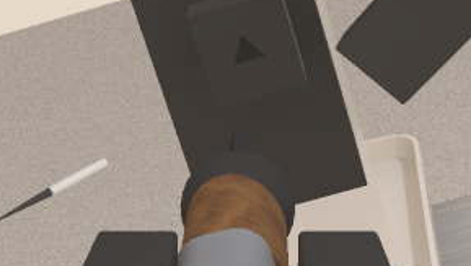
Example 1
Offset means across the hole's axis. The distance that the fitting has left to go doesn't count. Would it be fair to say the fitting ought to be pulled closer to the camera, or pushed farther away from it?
pulled
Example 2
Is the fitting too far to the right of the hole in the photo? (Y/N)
N
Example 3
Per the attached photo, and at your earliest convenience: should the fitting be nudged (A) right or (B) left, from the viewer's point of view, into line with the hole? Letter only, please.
A
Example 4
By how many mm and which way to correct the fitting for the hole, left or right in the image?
0.9 mm right
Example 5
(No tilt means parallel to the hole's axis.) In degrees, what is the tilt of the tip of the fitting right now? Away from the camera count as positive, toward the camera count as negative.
+2°
